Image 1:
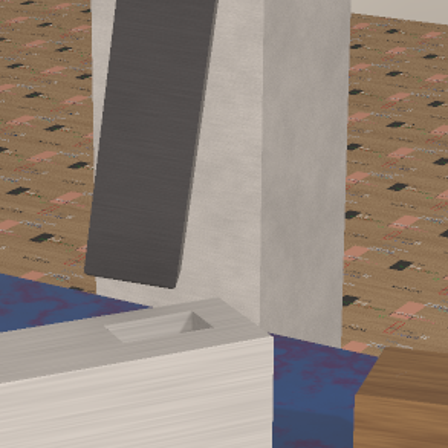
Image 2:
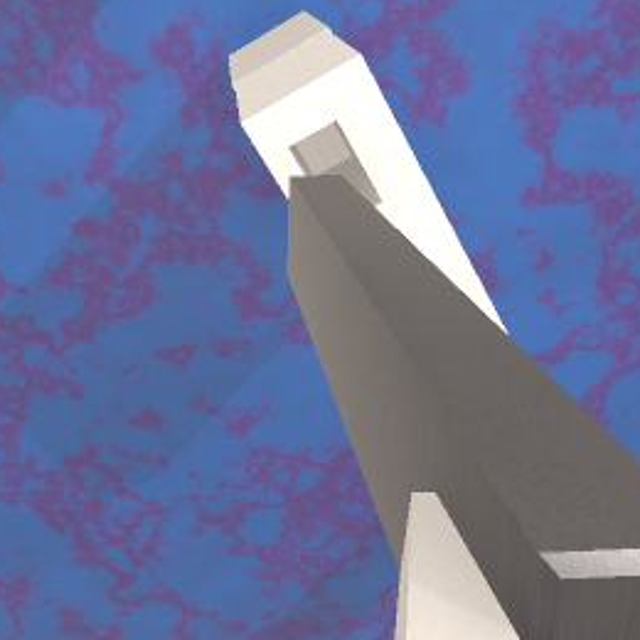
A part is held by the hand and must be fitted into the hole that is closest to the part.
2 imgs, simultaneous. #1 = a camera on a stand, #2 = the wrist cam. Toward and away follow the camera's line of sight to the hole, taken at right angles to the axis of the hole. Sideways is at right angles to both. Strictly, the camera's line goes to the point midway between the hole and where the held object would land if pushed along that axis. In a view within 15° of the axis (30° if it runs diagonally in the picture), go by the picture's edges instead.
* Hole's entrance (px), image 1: [158, 326]
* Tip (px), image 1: [132, 274]
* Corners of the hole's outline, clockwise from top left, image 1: [103, 325], [191, 310], [213, 327], [123, 342]
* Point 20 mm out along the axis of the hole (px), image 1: [158, 270]
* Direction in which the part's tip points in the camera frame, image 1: [-0.13, 0.91, 0.39]
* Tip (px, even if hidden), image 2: [313, 224]
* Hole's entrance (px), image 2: [336, 175]
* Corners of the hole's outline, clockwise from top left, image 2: [287, 147], [336, 119], [383, 202], [335, 227]
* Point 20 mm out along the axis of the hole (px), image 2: [350, 201]
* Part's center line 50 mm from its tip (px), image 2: [360, 301]
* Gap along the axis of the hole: 14.7 mm
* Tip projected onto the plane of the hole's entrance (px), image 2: [305, 203]
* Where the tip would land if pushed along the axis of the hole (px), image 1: [132, 315]

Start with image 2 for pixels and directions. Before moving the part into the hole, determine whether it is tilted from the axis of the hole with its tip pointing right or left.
Left

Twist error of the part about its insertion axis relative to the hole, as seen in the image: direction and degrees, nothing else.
clockwise 31°

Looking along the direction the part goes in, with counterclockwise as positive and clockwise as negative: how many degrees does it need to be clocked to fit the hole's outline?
31°

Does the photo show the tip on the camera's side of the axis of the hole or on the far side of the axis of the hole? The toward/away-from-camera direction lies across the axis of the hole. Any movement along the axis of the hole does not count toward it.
Far side

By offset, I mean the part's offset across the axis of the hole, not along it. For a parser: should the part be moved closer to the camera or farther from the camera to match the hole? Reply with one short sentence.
It should be moved closer to the camera.

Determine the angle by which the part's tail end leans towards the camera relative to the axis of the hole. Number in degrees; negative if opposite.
6

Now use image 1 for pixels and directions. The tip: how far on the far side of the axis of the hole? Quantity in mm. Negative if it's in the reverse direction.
10.6

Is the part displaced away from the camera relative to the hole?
Yes
